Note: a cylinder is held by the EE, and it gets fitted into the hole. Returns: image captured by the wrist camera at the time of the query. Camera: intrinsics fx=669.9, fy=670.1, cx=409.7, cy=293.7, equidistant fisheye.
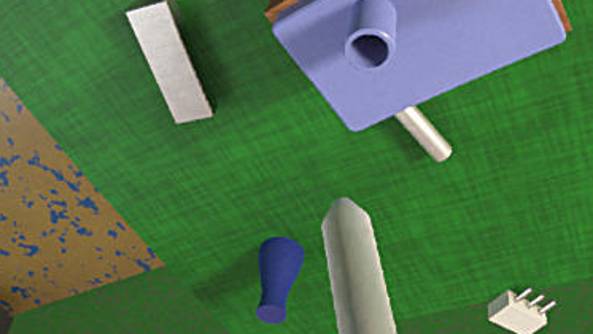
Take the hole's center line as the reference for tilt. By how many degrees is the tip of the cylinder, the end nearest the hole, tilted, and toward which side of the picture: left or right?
12° to the left
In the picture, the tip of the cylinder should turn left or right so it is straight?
right
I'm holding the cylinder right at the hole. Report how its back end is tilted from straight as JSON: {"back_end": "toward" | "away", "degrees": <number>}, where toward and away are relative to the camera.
{"back_end": "toward", "degrees": 2}
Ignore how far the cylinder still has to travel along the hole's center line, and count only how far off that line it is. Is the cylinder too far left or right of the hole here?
left
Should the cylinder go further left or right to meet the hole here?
right
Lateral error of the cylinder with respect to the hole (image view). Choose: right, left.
Left
